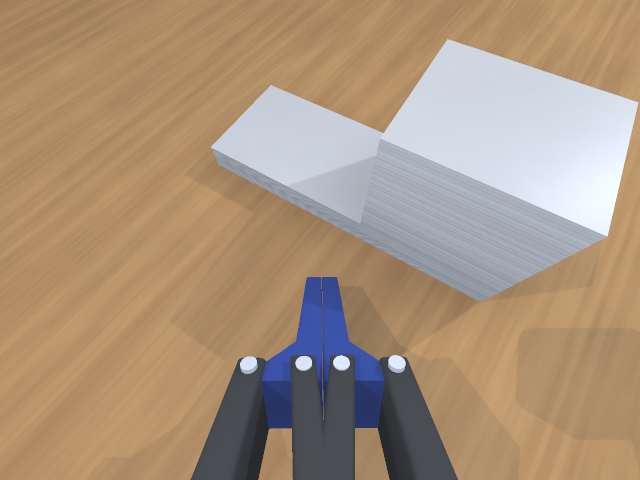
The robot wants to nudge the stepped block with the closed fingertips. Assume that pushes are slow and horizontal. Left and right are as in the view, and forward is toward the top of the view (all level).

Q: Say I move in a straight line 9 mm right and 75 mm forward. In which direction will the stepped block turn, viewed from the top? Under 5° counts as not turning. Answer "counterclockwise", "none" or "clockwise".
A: clockwise

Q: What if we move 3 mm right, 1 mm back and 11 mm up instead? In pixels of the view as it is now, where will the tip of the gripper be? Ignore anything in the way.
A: (329, 292)
